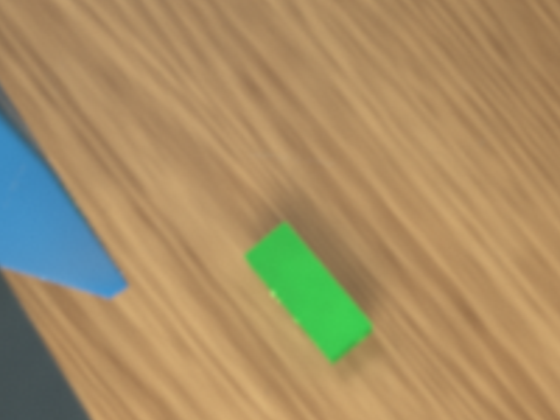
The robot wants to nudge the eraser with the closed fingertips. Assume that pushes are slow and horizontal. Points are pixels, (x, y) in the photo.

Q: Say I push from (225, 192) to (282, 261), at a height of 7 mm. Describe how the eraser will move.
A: It slides along with almost no turn.
